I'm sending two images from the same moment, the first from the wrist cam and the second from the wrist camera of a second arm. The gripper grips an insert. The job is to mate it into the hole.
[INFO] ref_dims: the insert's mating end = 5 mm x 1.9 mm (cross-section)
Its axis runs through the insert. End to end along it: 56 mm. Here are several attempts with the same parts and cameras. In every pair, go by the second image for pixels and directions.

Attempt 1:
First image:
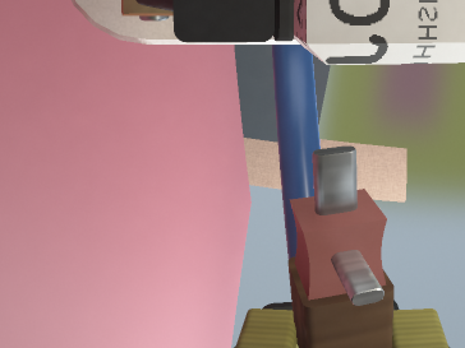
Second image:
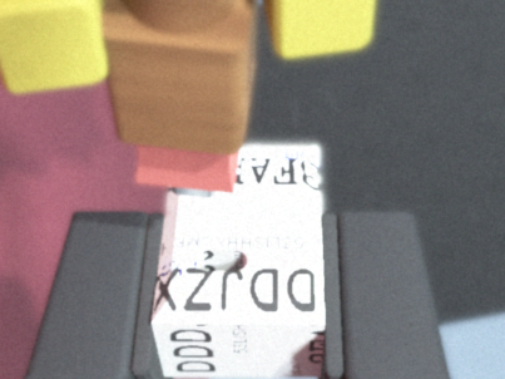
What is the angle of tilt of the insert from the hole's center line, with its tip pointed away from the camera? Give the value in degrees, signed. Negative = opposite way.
6
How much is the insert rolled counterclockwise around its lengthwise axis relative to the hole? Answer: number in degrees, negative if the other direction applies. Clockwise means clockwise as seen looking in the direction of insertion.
-5
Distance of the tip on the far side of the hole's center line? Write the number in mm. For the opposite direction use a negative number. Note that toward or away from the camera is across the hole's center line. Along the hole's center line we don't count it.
2
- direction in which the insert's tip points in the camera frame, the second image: [-0.05, 0.66, 0.75]

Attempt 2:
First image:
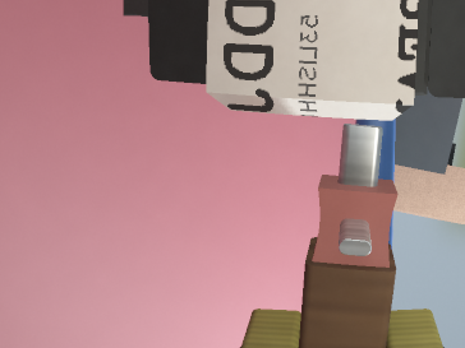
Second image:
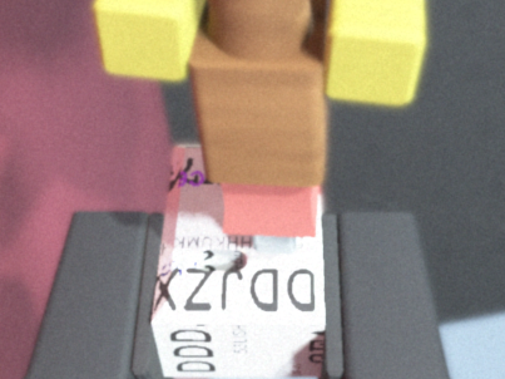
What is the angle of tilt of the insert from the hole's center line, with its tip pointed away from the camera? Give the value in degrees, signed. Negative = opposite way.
-6
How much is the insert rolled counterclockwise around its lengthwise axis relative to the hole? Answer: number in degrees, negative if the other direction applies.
-5
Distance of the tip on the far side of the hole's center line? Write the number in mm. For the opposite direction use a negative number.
-1
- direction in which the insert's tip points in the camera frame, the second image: [0.04, 0.79, 0.61]
